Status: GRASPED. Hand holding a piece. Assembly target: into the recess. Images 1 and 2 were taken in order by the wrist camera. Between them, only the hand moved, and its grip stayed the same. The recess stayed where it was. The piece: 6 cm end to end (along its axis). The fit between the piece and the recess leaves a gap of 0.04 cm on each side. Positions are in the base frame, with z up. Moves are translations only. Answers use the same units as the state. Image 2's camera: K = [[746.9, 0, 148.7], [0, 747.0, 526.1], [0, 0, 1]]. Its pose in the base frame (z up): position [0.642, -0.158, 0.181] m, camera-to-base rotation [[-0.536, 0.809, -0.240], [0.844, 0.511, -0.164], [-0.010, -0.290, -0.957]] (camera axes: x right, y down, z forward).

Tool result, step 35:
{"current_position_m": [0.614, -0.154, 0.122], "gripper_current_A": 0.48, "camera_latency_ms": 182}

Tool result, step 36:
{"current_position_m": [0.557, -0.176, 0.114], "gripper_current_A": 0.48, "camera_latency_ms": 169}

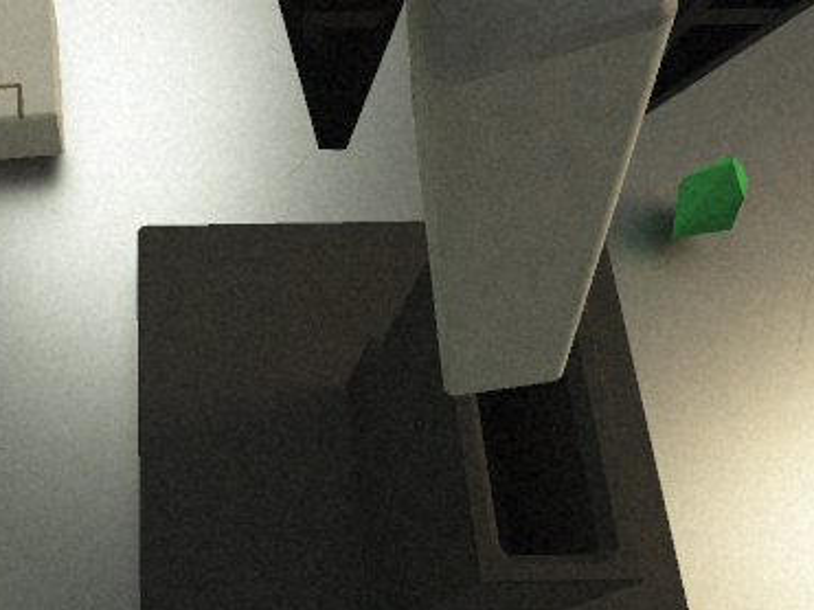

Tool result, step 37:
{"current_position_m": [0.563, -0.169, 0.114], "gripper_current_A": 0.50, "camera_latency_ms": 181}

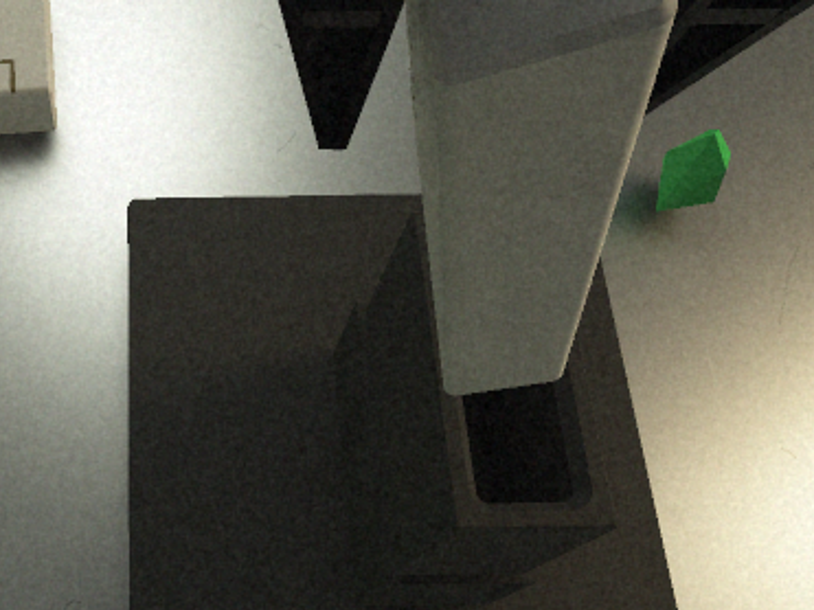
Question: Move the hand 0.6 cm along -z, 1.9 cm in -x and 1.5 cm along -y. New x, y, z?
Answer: [0.544, -0.184, 0.108]
